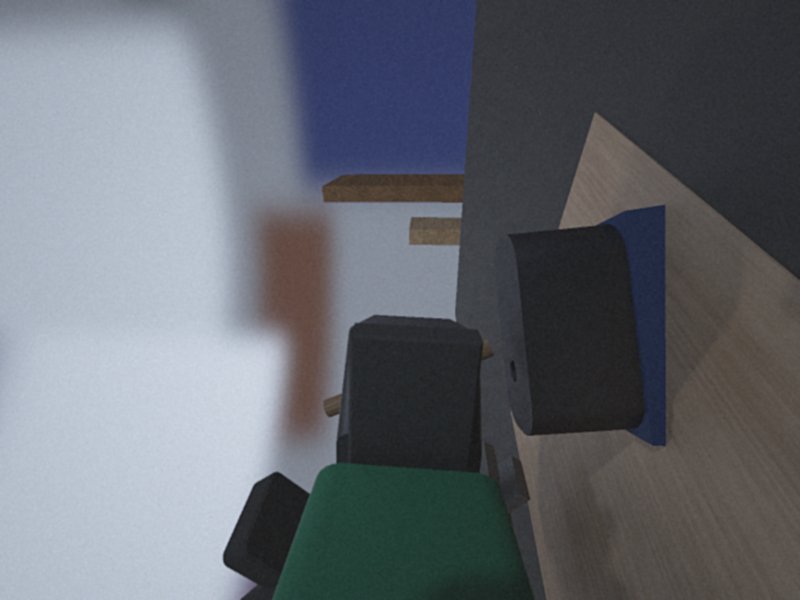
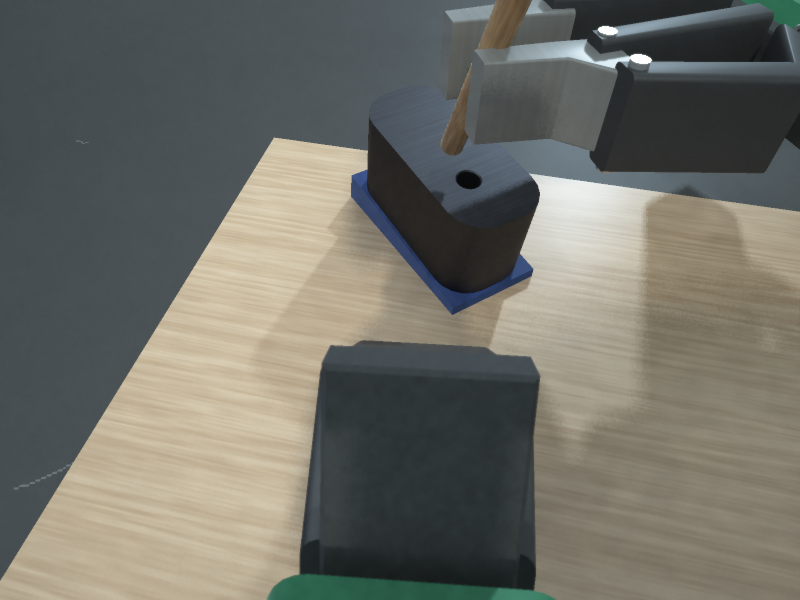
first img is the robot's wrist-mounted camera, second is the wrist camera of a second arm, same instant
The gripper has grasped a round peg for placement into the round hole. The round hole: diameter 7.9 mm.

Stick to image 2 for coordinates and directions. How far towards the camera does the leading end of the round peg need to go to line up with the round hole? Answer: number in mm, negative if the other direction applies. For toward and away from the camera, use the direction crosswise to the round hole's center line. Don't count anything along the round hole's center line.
+5.9
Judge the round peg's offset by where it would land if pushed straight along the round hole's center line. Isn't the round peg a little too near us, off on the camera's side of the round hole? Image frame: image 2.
No
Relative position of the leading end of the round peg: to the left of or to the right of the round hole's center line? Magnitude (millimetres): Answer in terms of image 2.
7.4 mm left
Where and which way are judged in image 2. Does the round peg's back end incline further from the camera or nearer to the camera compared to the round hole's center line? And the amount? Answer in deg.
15 degrees nearer
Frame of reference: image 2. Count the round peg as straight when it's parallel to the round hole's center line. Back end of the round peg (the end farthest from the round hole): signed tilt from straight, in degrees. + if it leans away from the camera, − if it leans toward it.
-15°
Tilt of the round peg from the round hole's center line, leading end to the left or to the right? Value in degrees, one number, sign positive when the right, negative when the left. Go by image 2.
-8
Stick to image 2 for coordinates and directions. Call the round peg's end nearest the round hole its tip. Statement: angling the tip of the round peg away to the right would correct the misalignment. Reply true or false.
true
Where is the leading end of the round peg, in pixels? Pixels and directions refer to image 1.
[490, 346]
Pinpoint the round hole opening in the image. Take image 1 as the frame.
[513, 371]
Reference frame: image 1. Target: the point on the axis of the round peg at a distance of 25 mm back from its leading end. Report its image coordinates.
[427, 370]
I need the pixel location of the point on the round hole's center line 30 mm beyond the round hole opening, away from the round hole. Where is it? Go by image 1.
[431, 377]
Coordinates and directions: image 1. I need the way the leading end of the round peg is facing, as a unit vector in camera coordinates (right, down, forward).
[0.92, -0.38, -0.12]
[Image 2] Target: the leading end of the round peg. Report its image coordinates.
[451, 145]
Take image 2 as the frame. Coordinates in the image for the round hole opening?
[468, 179]
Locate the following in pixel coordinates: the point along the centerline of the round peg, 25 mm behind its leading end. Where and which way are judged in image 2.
[473, 94]
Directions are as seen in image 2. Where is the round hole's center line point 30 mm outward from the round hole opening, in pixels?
[486, 99]
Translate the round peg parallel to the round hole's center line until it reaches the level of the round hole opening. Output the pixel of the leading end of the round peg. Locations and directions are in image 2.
[448, 162]
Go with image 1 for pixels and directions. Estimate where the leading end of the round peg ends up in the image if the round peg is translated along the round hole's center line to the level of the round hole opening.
[509, 345]
